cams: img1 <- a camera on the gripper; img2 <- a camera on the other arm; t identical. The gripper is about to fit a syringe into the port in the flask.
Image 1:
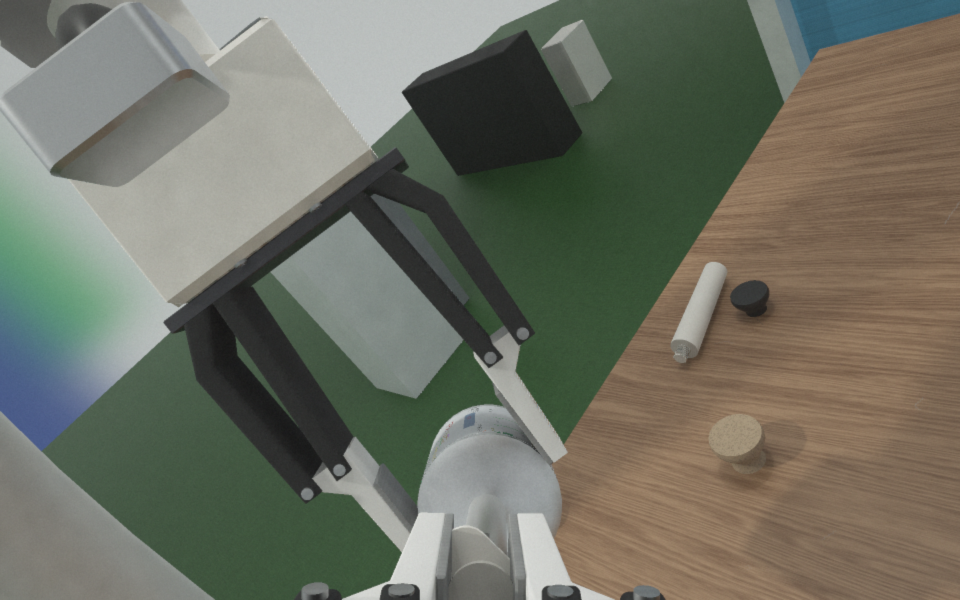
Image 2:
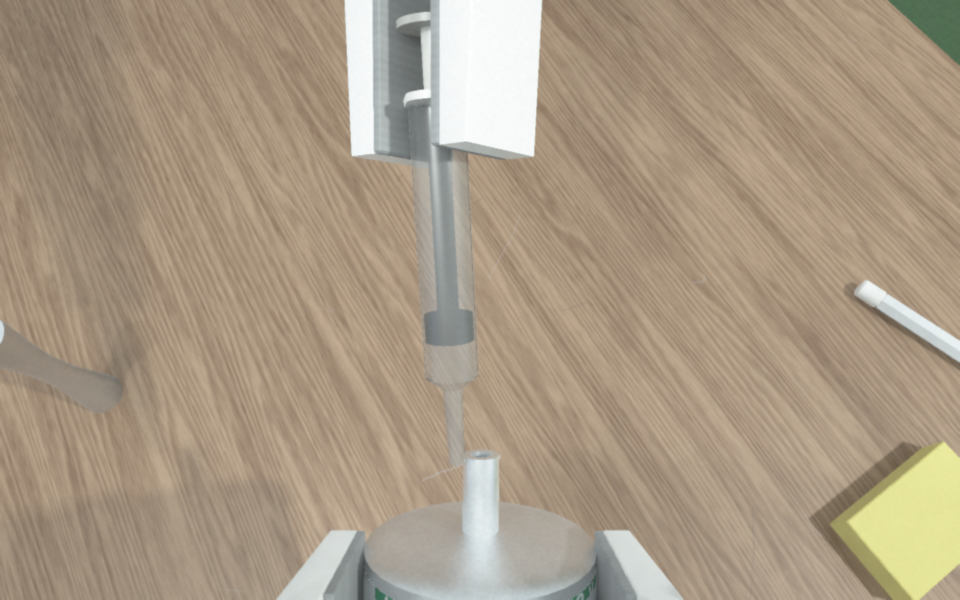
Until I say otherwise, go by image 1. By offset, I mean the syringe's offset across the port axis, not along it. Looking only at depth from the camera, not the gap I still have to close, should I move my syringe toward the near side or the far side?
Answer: Toward the far side.
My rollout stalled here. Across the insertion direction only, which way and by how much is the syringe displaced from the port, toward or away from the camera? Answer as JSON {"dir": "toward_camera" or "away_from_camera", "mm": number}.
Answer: {"dir": "toward_camera", "mm": 11}
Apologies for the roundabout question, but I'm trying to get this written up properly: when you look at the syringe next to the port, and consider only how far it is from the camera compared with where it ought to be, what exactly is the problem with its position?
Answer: It's too close to the camera
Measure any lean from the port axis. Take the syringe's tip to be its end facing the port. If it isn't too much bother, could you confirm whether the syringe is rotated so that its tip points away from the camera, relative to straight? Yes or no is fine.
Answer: Yes
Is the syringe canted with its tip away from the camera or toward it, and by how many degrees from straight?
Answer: Tip away from the camera, 7°
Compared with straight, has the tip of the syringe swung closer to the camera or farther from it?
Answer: farther
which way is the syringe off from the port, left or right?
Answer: left
